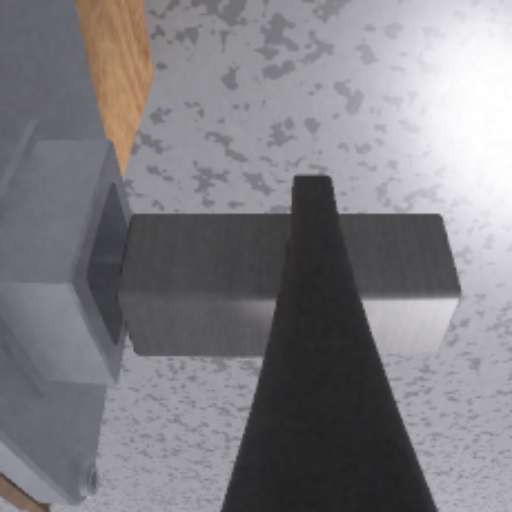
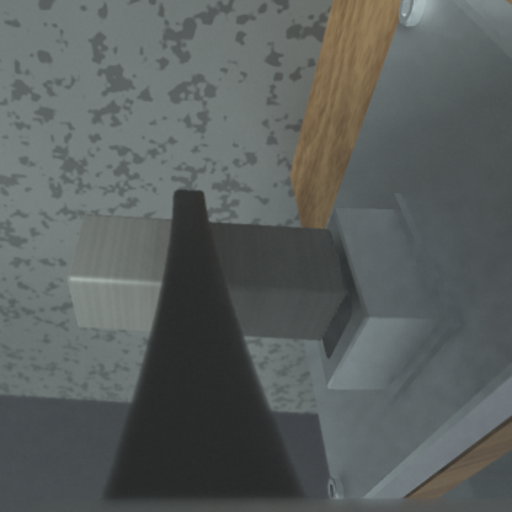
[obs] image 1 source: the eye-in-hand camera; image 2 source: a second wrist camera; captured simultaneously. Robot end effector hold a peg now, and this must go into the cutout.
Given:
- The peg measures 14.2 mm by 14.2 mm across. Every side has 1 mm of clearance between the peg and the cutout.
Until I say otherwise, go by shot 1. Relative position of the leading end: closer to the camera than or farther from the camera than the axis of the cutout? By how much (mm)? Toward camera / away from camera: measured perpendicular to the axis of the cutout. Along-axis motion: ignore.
3.3 mm farther
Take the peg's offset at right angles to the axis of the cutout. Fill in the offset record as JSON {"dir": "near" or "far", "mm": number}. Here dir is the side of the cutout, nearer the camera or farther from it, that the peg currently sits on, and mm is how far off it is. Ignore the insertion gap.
{"dir": "far", "mm": 3.3}
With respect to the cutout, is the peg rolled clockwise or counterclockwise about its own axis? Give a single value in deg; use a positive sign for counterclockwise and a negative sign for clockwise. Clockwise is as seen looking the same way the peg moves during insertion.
-1
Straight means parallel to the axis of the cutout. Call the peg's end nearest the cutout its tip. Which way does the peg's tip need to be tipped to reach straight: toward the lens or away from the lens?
Away from the lens, by 2°.
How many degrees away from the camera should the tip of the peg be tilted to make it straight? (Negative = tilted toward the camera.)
2°
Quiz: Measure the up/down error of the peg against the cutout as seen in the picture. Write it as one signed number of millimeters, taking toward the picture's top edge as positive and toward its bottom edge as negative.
-2.7 mm
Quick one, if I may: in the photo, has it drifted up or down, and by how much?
Down, 2.7 mm
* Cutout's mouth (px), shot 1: [113, 265]
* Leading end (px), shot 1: [132, 285]
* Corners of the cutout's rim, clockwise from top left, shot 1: [113, 175], [135, 255], [116, 351], [84, 277]
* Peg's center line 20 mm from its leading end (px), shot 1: [281, 286]
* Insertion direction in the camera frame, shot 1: [-1.00, -0.01, -0.04]
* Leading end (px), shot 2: [326, 285]
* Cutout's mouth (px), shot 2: [329, 299]
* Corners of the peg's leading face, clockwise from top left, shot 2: [330, 230], [345, 294], [322, 339], [311, 277]
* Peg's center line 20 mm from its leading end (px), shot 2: [209, 278]
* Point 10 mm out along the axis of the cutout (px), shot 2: [273, 298]
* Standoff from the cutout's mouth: 1.7 mm
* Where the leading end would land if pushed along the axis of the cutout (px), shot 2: [336, 285]
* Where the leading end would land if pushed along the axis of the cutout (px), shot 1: [120, 285]
